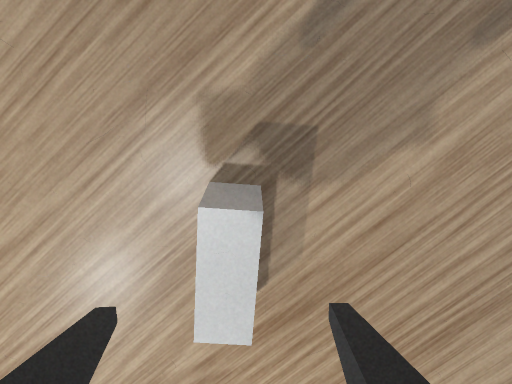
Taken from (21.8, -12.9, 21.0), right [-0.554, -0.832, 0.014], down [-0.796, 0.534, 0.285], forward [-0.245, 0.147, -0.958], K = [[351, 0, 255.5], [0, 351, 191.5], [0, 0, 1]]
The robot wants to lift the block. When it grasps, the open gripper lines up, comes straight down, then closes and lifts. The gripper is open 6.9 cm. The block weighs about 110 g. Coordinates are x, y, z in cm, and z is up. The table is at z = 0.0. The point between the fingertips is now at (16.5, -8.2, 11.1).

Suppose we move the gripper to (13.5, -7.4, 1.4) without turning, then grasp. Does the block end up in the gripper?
Yes
